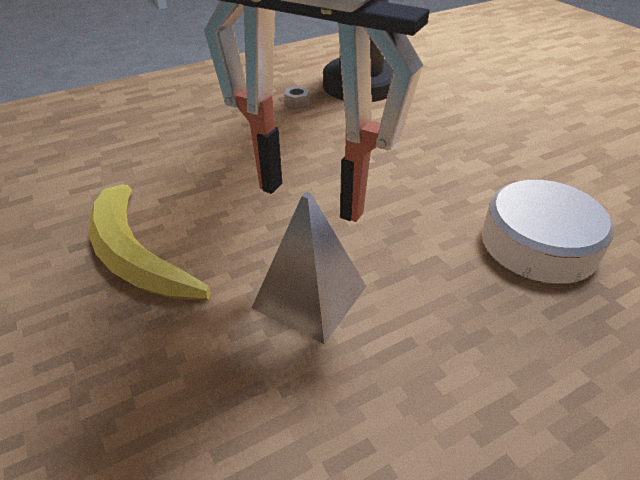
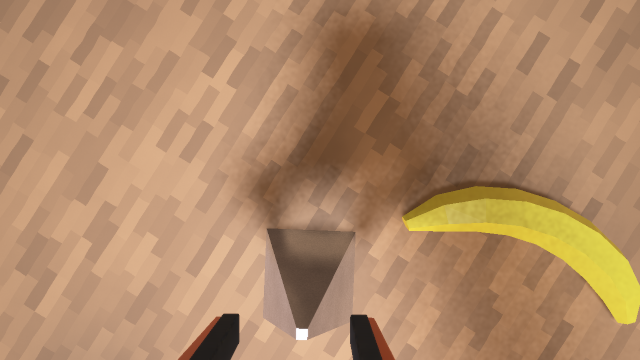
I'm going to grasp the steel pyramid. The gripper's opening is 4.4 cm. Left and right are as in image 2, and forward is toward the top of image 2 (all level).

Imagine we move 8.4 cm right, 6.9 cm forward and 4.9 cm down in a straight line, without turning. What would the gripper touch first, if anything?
Nothing
